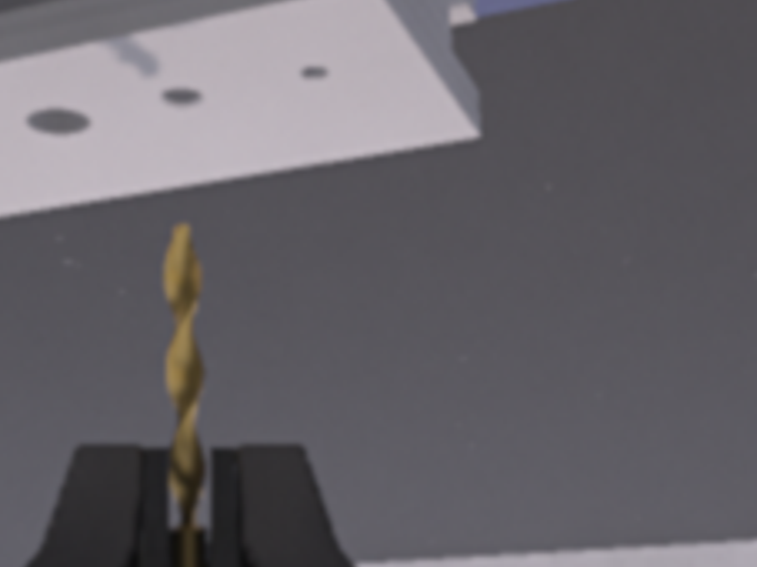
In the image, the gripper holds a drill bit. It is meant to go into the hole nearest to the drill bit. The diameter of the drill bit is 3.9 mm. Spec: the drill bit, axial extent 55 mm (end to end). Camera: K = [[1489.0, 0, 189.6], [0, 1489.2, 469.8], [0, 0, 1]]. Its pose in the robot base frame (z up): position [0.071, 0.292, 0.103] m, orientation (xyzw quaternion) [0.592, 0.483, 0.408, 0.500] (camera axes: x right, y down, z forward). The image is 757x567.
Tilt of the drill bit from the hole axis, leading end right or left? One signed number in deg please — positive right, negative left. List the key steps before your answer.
Leading end at [182, 230]
30 mm back along its center line: [188, 524]
If it were straight, that would be at [181, 523]
The difference has a component of 6.8 px right
At about 10.18 px/mm, that's 6.8 / 10.18 = 0.7 mm
Its back end leans asin(0.7 / 30) = 1° that way, so its leading end points left
Answer: -1
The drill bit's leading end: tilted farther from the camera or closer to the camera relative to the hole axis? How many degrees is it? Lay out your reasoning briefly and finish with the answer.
If it were straight, the drill bit would be seen about 71° from end-on
It's seen about 73° from end-on
Its back end leans 73 - 71 = 2° farther from the camera, so its leading end points closer to the camera
Answer: 2° closer
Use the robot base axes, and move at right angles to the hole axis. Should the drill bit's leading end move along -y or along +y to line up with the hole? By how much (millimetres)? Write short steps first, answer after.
Move right ≈ -0.1 mm, along [0.21, 0.98, 0.00]
Move farther from the camera ≈ 0.5 mm, along [0.98, -0.21, 0.00]
y: -0.1 × 0.98 + 0.5 × -0.21 = -0.2 mm
Answer: 0.2 mm -y
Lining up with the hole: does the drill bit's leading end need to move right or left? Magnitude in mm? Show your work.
Leading end at [182, 230], hole at [181, 98]
Gap along the axis ≈ 14.3 mm
Pushed straight in, it lands at [182, 96]
Its miss has a component of 1.0 px right
Scale that way ≈ 9.7 px/mm
Offset = 1.0 / 9.7 = 0.1 mm
Answer: 0.1 mm left
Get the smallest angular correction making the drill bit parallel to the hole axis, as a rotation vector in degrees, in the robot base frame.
[1, -2, 0]
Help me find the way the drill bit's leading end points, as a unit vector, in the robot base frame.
[-0.03, -0.02, -1.00]
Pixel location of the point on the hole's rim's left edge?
[161, 98]
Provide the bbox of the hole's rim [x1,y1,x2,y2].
[161, 89, 201, 106]
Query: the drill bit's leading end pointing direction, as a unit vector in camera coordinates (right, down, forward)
[-0.02, -0.99, 0.14]
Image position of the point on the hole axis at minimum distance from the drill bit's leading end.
[181, 231]
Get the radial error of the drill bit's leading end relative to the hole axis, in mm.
0.5
